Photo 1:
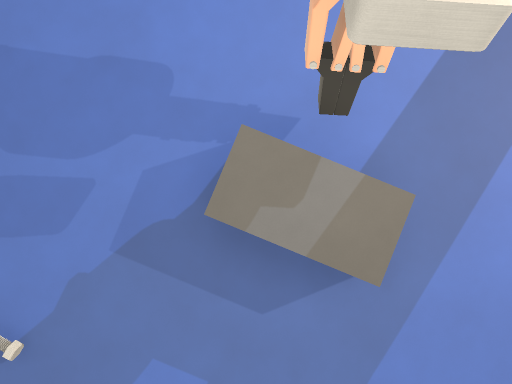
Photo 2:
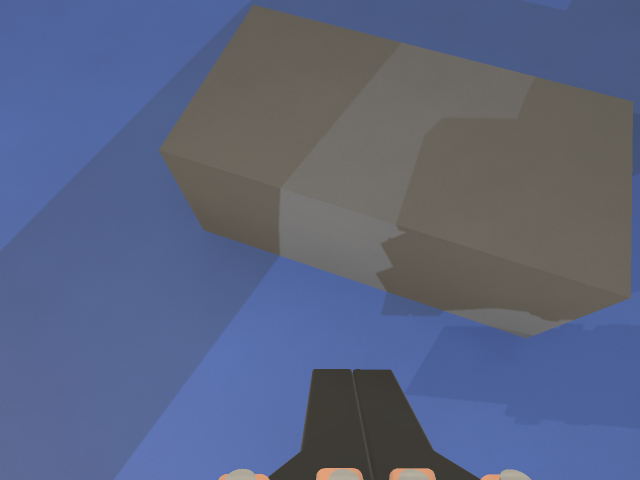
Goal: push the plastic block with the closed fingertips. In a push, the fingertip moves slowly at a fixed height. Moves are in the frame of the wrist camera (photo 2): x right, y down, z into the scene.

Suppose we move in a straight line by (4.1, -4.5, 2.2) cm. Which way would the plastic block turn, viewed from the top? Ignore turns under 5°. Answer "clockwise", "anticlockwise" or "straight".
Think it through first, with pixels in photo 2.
The push goes from (351, 403) to (478, 224).
In photo 2, it goes mostly up.
The center of mass is at (391, 173).
The push's line passes right of the center of mass.
Pushing up, right of the center of mass, turns it counterclockwise.
Answer: anticlockwise
